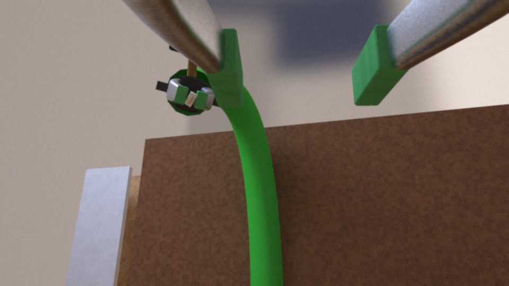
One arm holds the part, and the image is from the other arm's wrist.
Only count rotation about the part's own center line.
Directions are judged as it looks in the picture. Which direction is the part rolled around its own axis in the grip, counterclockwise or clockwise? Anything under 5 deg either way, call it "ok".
Clockwise
